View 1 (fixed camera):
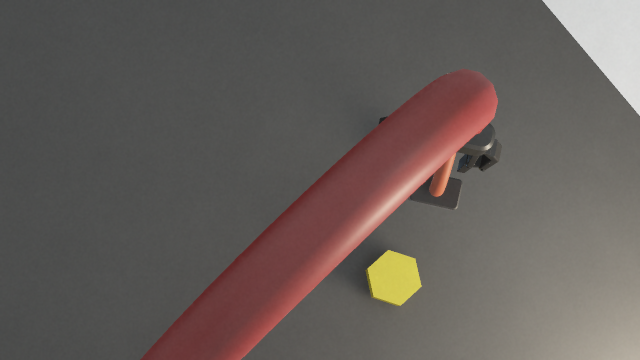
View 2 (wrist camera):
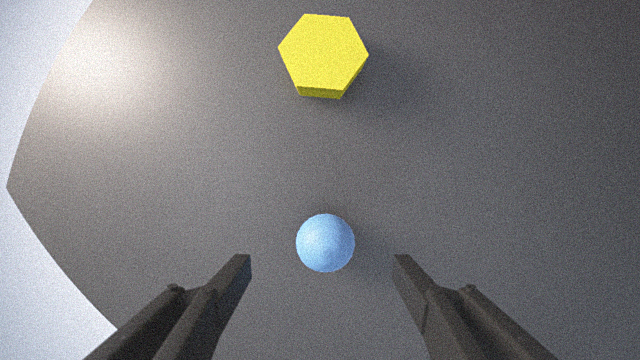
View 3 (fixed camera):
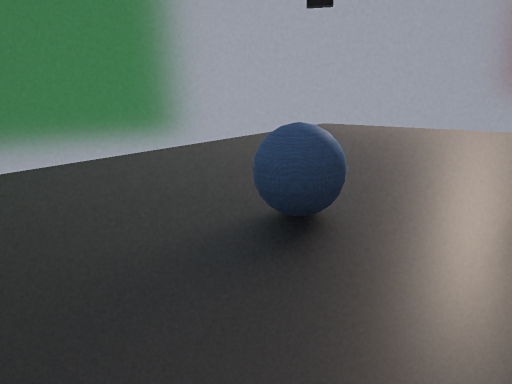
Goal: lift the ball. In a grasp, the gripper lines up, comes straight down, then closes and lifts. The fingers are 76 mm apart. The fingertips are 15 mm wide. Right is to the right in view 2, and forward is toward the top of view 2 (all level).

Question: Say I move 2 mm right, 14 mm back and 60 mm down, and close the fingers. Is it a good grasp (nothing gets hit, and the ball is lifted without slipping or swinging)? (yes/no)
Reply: no
